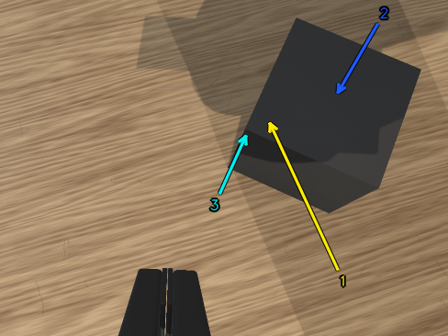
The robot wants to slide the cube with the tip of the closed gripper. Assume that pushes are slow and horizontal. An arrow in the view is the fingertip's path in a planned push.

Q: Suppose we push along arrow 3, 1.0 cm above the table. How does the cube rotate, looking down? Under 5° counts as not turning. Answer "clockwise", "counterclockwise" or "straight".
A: clockwise
